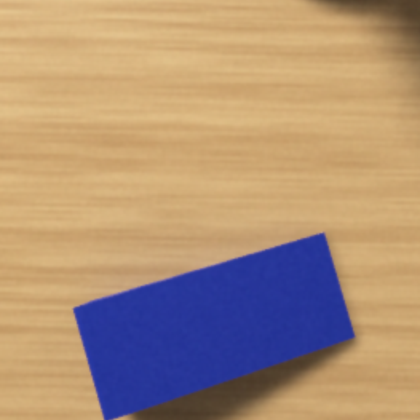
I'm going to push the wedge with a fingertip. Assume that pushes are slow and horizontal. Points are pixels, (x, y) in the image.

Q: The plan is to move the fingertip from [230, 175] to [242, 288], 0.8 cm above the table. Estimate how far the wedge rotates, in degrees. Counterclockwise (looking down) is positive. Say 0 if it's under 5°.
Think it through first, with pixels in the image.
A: In the image, it goes mostly down.
The center of mass is at [188, 330].
The push's line passes right of the center of mass.
Pushing down, right of the center of mass, turns it clockwise.
Answer: -23
